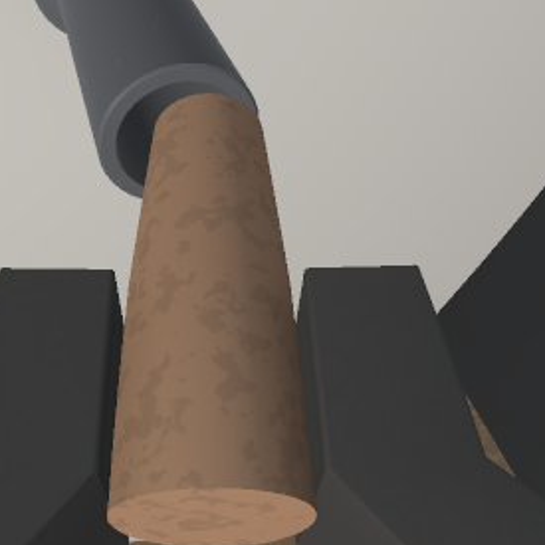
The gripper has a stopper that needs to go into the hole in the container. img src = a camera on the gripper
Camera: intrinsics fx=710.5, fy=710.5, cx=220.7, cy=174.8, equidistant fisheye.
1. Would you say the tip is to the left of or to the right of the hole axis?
Right
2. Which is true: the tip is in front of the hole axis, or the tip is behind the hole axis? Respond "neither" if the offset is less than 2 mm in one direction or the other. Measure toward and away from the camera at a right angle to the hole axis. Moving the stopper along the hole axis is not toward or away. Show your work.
Tip at x=208, y=136, hole at x=180, y=138
Gap along the axis ≈ 3.6 mm
Pushed straight in, it lands at x=200, y=119
Its miss has a component of 9.7 px toward the viewer
Scale that way ≈ 6.71 px/mm
Offset = 9.7 / 6.71 = 1.4 mm
=> neither
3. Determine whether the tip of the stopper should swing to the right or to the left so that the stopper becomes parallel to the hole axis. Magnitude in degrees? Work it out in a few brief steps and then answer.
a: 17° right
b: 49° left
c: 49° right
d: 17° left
Tip at x=208, y=136
30 mm back along its center line: x=210, y=371
If it were straight, that would be at x=308, y=338
The difference has a component of 103.3 px to the left
At about 11.81 px/mm, that's 103.3 / 11.81 = 8.7 mm
Its rear end leans asin(8.7 / 30) = 17° that way, so its tip points to the right
=> d
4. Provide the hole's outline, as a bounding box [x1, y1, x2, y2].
[115, 81, 243, 190]
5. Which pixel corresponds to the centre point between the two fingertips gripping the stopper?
x=210, y=337
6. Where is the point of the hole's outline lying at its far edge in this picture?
x=202, y=183
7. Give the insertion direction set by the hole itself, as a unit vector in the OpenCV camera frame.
[-0.29, -0.60, 0.74]
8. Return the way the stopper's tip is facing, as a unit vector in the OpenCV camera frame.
[-0.02, -0.71, 0.71]
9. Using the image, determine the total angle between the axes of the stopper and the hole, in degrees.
17°
